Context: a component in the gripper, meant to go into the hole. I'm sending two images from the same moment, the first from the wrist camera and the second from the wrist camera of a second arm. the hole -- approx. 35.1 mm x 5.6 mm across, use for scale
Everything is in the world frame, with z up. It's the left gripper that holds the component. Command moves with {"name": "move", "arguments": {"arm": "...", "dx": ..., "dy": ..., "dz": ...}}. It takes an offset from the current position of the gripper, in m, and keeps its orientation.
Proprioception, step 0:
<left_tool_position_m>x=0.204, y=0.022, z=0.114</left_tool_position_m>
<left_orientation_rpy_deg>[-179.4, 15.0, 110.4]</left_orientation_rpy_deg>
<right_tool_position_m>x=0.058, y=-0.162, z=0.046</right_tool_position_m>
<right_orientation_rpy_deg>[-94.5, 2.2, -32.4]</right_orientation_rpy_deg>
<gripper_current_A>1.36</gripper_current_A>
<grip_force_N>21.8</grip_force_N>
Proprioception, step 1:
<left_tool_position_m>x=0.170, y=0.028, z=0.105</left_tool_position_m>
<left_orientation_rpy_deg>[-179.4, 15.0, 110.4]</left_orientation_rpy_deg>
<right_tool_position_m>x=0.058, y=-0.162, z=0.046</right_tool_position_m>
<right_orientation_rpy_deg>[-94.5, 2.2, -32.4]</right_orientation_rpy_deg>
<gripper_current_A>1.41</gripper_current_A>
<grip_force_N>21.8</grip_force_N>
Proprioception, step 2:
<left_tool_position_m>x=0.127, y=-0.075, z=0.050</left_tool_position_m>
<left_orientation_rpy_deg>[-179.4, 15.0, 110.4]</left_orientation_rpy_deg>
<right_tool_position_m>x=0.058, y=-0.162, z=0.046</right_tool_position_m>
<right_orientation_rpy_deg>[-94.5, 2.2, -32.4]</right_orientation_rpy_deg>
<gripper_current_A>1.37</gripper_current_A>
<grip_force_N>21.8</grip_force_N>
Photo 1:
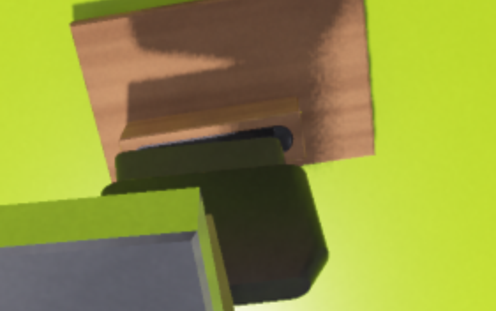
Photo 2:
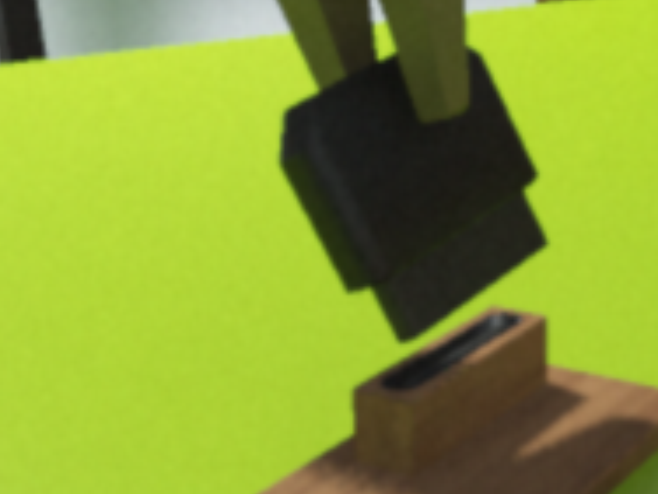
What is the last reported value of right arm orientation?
[-94.5, 2.2, -32.4]
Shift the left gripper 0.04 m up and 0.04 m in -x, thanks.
{"name": "move", "arguments": {"arm": "left", "dx": -0.040, "dy": 0.000, "dz": 0.040}}
